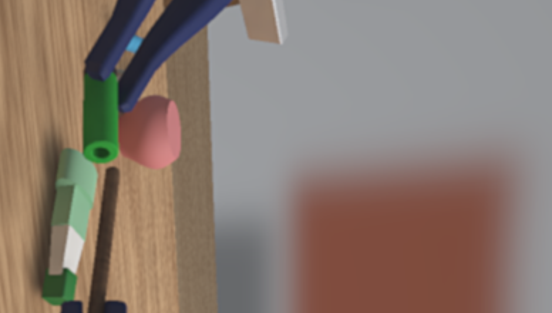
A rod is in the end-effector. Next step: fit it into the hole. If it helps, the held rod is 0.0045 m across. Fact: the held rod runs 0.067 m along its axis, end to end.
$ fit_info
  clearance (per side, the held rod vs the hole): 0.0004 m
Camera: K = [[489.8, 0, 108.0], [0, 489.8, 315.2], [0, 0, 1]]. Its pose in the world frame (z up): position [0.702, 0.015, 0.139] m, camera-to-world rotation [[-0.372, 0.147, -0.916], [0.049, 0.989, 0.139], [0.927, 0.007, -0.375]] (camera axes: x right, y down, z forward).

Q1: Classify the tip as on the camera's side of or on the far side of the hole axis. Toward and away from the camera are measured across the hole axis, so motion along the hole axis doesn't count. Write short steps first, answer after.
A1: Tip at (113, 169), hole at (100, 153)
Gap along the axis ≈ 10.4 mm
Pushed straight in, it lands at (112, 139)
Its miss has a component of 13.5 px towards the camera
Scale that way ≈ 2.13 px/mm
Offset = 13.5 / 2.13 = 6.3 mm
So: Camera's side

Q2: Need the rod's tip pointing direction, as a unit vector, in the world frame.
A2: [-0.48, -0.88, -0.03]

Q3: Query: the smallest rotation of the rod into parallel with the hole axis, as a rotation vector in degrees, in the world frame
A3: [5, -3, 3]

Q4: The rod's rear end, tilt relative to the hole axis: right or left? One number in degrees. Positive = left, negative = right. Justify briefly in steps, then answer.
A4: Tip at (113, 169)
30 mm back along its center line: (101, 262)
If it were straight, that would be at (114, 262)
The difference has a component of 12.8 px left
At about 3.67 px/mm, that's 12.8 / 3.67 = 3.5 mm
Its rear end leans asin(3.5 / 30) = 7° that way, so its tip points right
So: 7

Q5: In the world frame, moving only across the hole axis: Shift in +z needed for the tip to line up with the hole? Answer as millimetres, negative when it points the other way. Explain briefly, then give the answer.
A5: Move right ≈ -3.7 mm, along [-0.37, 0.04, 0.93]
Move away from the camera ≈ 6.3 mm, along [-0.82, 0.45, -0.35]
z: -3.7 × 0.93 + 6.3 × -0.35 = -5.6 mm
So: -5.6

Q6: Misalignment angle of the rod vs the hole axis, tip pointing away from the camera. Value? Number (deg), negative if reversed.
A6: 0
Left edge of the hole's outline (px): (92, 153)
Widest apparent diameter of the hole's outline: 17 px
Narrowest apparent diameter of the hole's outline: 11 px
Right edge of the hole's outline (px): (109, 153)
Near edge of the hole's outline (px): (100, 148)
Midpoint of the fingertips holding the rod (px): (93, 309)
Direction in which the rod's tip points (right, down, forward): [0.11, -0.94, 0.33]
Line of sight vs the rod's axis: 54 degrees
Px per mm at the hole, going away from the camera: 2.0
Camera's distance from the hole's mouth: 16.1 cm
